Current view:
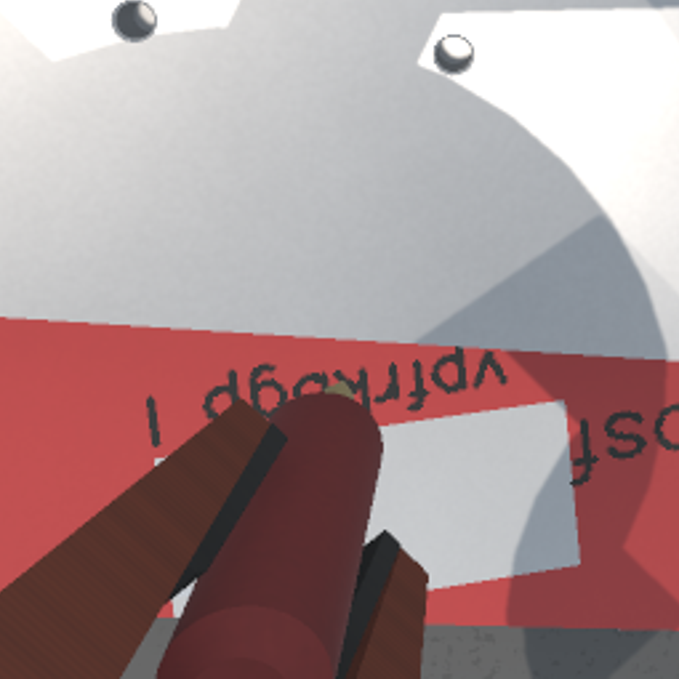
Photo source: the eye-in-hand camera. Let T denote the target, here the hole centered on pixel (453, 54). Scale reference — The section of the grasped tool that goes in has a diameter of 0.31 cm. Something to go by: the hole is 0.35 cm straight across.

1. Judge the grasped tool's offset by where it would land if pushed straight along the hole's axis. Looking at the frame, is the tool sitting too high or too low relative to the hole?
Too low
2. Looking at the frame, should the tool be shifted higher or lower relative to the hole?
Higher
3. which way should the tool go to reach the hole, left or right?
right
